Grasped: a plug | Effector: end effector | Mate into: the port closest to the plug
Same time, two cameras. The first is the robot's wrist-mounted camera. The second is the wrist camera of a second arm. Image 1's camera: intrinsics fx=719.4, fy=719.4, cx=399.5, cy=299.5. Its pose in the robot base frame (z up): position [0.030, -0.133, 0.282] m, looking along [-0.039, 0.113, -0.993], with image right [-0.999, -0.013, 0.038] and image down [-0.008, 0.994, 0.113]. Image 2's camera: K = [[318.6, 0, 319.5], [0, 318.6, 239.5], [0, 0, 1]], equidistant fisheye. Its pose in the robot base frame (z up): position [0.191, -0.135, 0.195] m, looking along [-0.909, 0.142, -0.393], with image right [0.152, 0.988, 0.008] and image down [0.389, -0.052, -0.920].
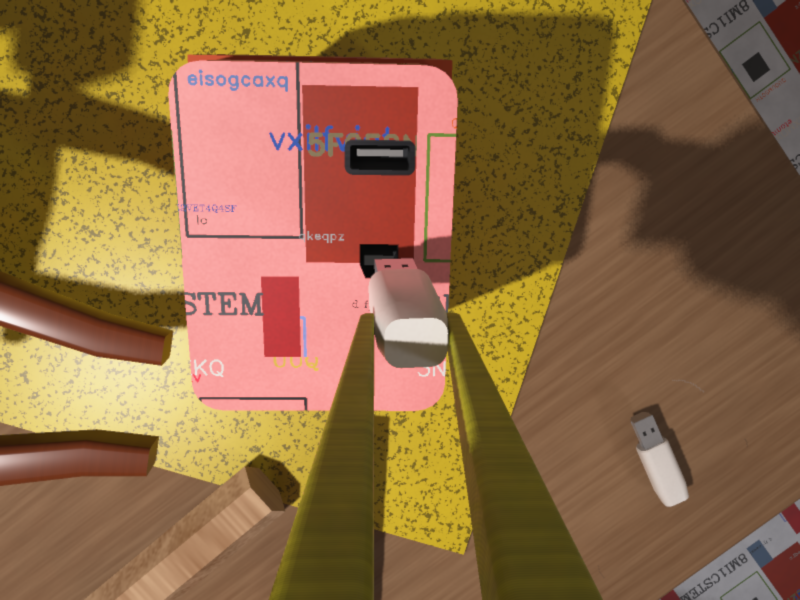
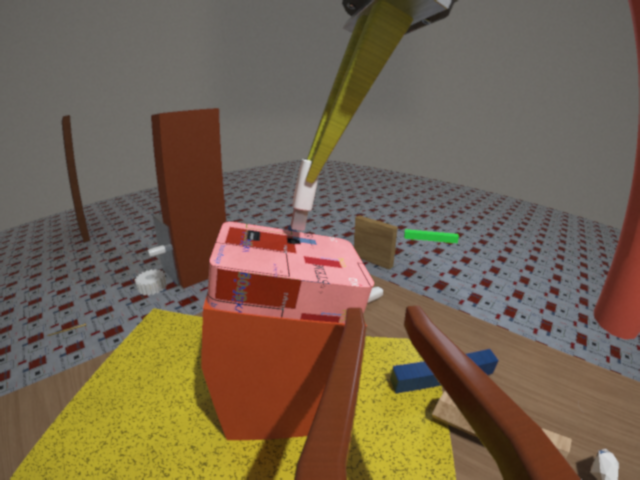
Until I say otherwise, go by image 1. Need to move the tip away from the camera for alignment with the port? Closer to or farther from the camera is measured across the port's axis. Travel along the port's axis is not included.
No
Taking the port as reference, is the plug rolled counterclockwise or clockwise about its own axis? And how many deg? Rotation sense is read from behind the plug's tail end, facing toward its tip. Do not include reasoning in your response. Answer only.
Counterclockwise, 1 degree
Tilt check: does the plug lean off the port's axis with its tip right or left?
Left
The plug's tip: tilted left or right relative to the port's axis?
Left
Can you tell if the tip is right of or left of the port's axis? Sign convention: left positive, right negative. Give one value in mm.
-3
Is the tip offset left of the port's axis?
No
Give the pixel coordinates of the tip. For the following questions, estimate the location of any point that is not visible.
[393, 275]
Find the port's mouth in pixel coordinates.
[378, 261]
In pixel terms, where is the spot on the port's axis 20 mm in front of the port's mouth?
[379, 290]
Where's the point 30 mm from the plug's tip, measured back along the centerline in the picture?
[410, 326]
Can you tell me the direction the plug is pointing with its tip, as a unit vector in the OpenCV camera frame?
[-0.10, -0.32, 0.94]
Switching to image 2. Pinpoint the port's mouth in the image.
[293, 241]
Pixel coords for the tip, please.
[297, 228]
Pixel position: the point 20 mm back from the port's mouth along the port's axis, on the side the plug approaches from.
[300, 207]
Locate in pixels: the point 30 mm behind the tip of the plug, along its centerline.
[308, 175]
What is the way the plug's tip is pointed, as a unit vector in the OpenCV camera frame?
[-0.21, 0.93, 0.29]
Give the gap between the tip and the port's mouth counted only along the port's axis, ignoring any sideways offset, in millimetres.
7 mm
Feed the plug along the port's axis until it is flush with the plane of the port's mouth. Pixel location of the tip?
[295, 239]
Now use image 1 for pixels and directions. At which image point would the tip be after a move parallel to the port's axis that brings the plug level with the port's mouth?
[392, 266]
